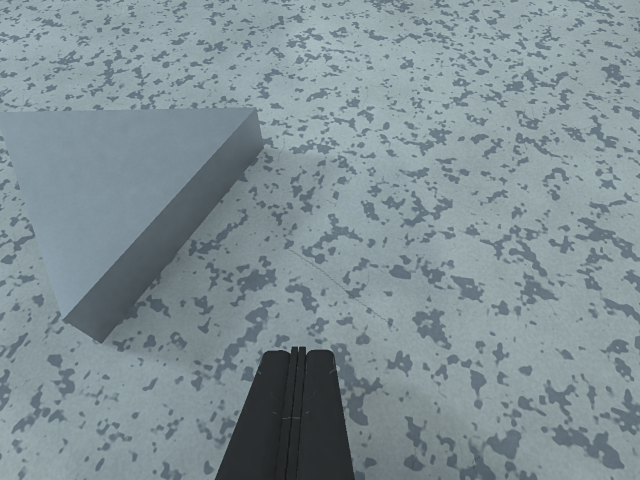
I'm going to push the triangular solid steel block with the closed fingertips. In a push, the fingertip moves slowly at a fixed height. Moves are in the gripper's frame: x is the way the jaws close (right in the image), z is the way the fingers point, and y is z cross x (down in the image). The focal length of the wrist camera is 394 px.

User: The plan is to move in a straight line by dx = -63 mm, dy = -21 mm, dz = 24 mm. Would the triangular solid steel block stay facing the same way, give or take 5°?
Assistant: No
